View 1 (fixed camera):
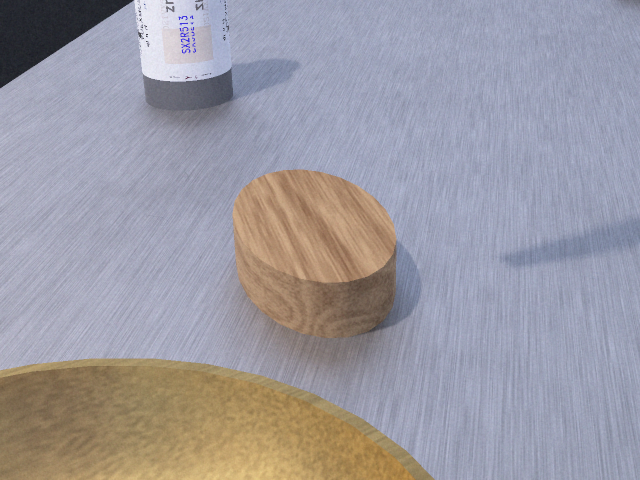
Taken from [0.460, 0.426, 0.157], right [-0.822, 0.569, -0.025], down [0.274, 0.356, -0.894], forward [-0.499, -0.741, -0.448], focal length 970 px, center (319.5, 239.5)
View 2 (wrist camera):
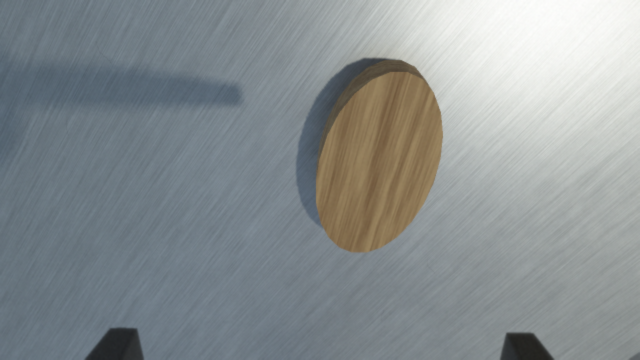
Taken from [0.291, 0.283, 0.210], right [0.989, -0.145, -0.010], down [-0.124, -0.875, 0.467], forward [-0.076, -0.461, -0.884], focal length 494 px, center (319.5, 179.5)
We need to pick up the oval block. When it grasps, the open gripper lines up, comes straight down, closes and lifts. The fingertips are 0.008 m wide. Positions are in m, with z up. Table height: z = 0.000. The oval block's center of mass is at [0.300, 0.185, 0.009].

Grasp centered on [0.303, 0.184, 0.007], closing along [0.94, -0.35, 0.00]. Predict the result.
It's held firmly, and lifts cleanly.
